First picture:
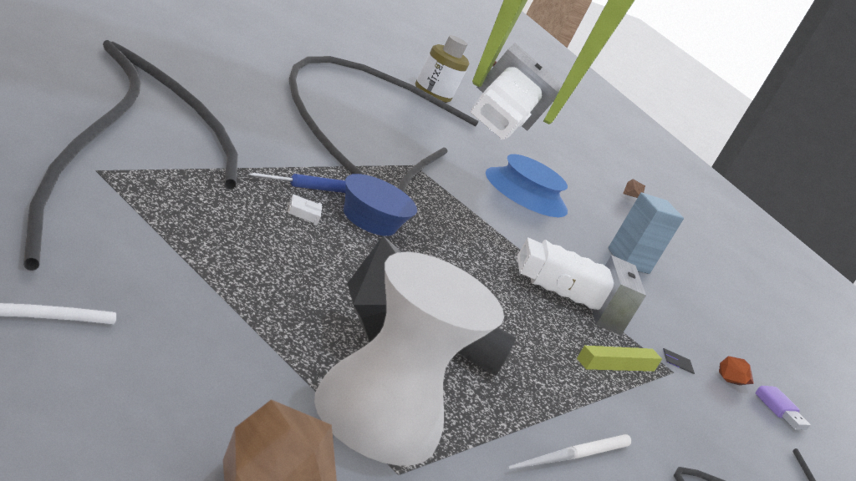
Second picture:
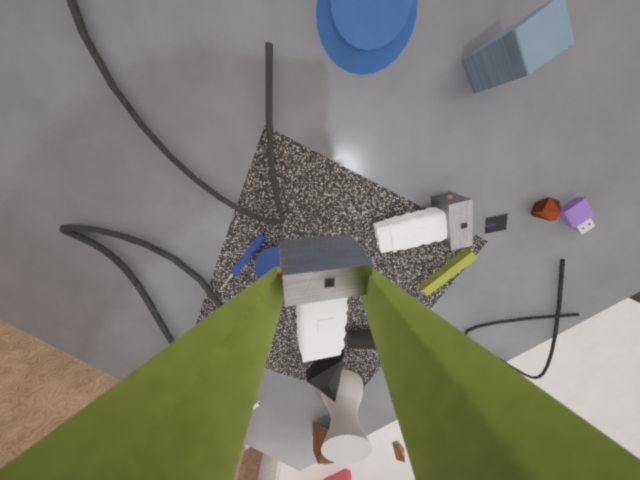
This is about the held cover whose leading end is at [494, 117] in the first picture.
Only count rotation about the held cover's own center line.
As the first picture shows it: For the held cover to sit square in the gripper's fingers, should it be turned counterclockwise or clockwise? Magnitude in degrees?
Counterclockwise, 13°

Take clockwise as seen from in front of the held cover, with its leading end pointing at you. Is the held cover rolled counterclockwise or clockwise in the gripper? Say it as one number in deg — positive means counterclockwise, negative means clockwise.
-13

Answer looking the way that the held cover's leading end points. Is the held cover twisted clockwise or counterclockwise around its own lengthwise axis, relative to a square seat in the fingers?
Counterclockwise
